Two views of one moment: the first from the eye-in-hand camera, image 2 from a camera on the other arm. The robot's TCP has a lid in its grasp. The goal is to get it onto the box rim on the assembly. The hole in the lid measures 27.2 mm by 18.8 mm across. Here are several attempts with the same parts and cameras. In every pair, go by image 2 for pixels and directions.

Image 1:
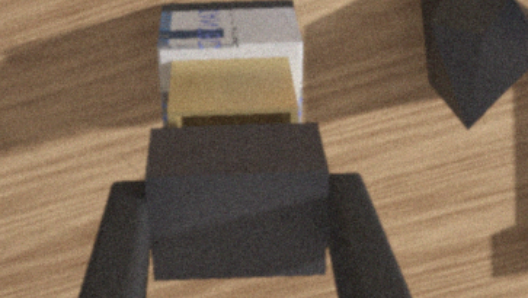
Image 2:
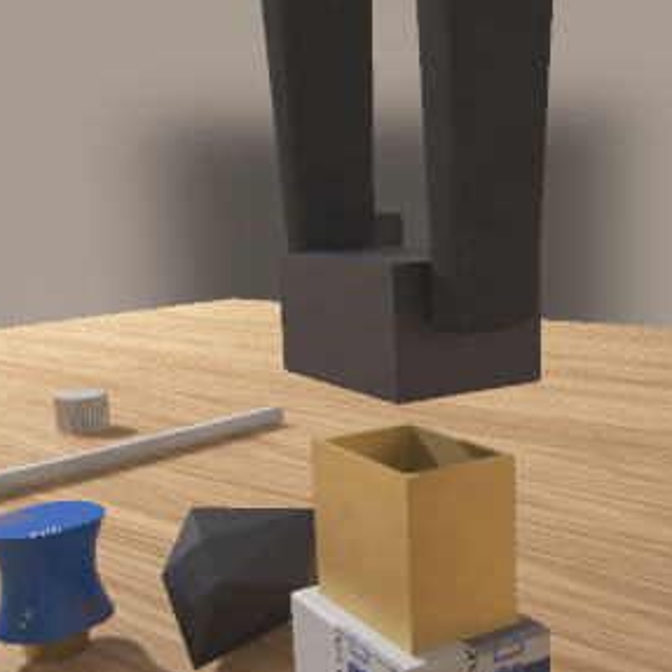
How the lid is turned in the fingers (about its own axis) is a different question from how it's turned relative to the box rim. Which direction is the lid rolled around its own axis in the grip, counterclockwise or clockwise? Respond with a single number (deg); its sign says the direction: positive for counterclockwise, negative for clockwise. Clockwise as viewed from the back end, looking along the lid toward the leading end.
0.0
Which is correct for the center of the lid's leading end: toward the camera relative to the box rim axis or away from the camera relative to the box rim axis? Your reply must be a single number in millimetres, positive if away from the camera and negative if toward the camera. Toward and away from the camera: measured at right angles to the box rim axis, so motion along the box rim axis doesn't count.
0.0
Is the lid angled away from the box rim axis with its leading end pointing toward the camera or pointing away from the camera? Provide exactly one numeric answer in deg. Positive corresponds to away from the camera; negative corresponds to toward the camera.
0.0

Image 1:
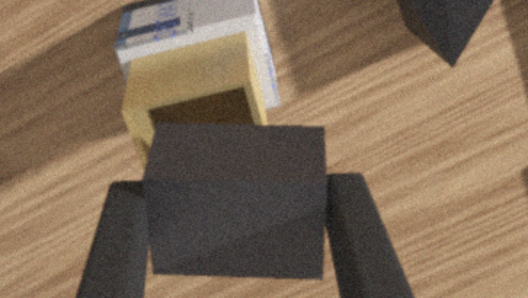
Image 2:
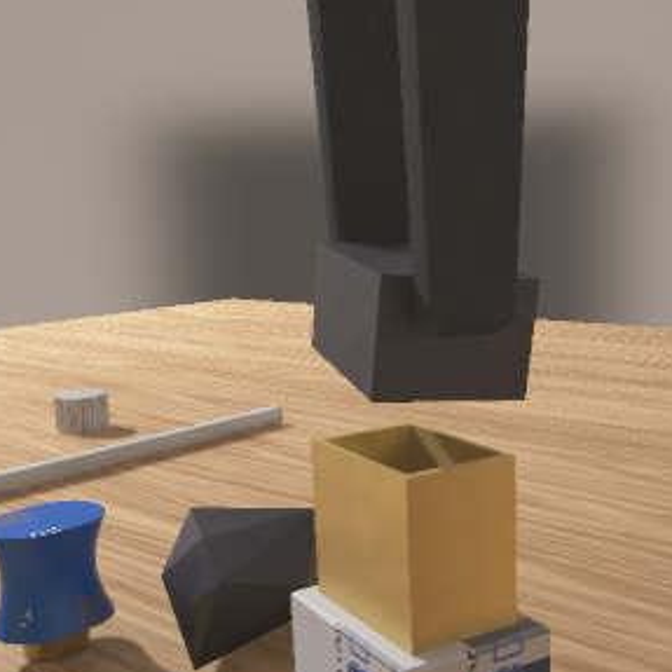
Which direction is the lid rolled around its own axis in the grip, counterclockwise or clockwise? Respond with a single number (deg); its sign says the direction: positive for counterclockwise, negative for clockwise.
0.3
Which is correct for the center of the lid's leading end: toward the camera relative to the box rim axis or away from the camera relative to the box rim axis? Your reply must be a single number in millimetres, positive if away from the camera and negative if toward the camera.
8.9
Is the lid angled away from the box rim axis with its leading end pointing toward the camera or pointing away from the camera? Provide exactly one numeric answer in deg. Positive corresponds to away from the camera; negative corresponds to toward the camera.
3.5
